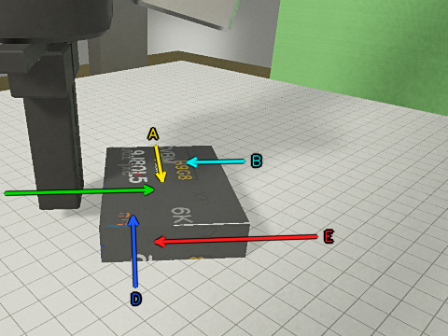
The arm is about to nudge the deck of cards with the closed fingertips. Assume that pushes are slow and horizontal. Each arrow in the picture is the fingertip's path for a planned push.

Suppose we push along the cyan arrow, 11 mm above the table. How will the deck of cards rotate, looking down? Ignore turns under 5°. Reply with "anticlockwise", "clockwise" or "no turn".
anticlockwise
